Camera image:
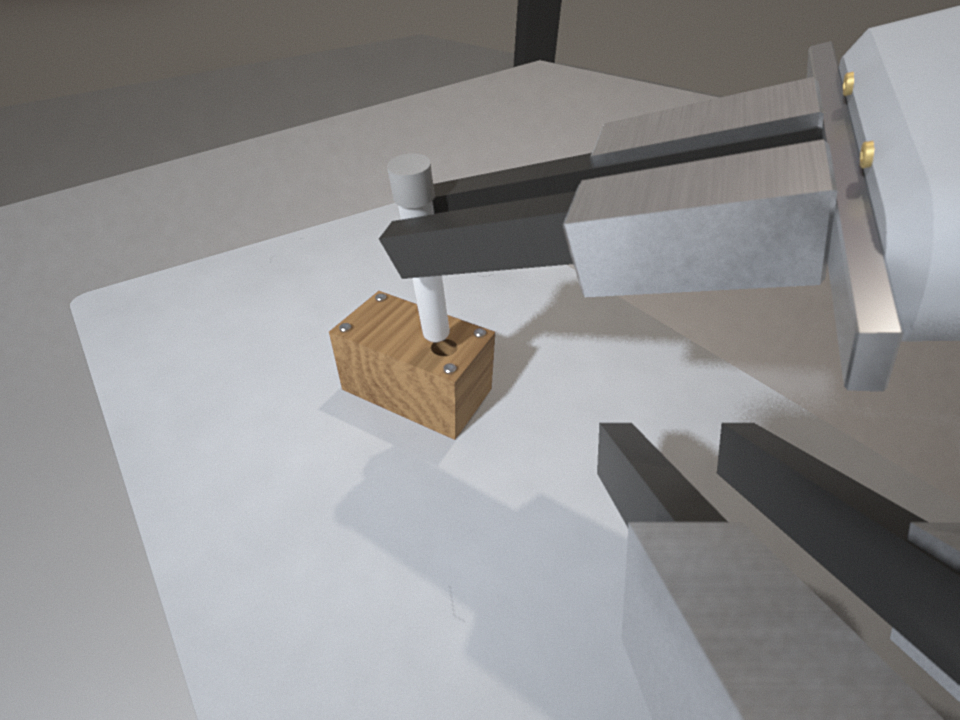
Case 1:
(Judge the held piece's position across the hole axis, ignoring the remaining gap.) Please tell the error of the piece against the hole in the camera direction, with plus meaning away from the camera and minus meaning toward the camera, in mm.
-1.2 mm

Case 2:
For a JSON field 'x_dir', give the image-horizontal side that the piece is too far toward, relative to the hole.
left

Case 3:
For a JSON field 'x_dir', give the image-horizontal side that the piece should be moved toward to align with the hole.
right

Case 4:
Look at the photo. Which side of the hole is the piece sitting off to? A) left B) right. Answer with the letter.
A

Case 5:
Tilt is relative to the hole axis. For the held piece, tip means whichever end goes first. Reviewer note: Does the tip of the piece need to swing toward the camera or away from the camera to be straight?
The tip needs to swing 6.3° toward the camera.

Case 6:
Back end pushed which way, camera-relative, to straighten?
Away from the camera.

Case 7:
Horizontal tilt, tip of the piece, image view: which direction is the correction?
Left
